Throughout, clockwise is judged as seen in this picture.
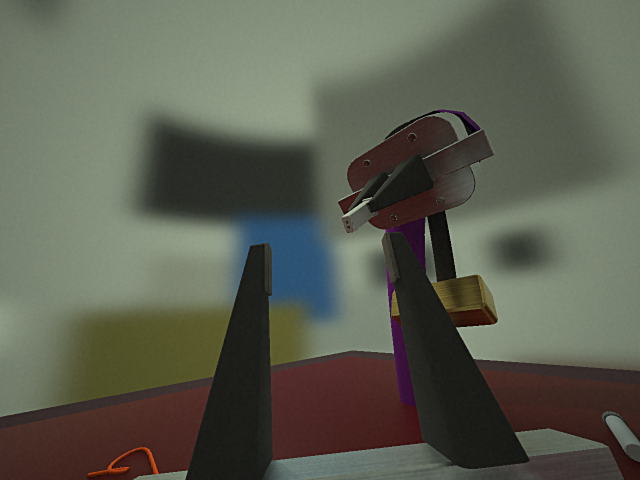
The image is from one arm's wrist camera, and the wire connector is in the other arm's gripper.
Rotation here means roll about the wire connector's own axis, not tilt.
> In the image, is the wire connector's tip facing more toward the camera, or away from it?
Toward
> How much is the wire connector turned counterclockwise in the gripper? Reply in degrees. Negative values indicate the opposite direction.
-10
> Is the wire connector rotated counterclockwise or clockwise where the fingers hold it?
Clockwise
